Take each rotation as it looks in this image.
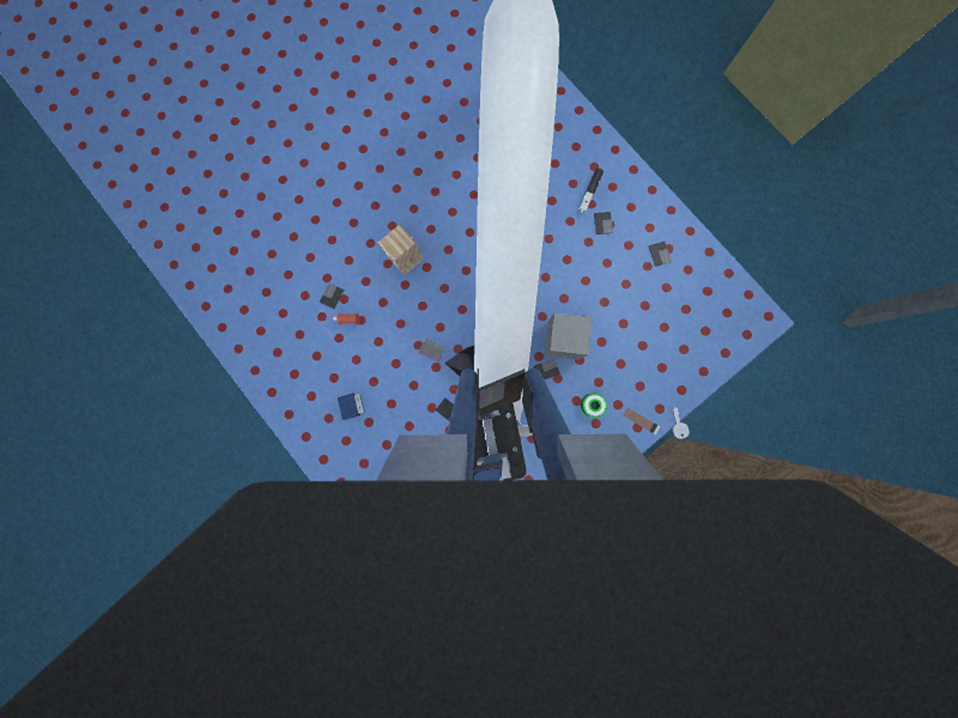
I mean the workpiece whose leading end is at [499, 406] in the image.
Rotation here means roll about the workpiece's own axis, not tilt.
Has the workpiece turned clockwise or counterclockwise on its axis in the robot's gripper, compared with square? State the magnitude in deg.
25° counterclockwise
